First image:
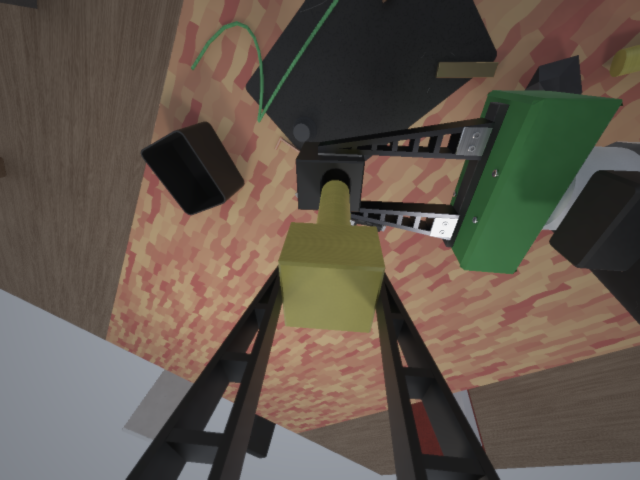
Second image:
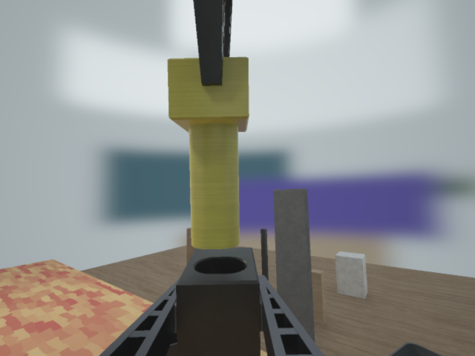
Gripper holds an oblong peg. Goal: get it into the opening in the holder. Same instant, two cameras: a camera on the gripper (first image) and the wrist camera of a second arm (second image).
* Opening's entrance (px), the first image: [335, 188]
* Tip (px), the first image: [335, 198]
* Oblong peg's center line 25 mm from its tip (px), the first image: [333, 216]
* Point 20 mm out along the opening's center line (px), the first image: [334, 200]
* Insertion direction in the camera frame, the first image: [0.08, -0.58, 0.81]
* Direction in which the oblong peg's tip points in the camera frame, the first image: [0.08, -0.58, 0.81]
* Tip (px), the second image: [215, 243]
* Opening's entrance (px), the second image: [220, 264]
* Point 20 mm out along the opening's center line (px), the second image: [220, 228]
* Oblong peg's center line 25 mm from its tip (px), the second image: [214, 197]
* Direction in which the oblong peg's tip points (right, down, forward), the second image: [0.01, 1.00, 0.03]
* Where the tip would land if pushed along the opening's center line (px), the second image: [216, 264]
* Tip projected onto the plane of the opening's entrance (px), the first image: [335, 191]

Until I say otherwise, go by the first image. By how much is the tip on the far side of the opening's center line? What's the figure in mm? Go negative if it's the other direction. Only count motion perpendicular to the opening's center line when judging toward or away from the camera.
2.4

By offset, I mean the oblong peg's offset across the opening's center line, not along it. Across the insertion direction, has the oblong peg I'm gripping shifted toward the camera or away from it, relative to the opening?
It has shifted away from the camera.

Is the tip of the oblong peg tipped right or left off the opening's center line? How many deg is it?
0 deg
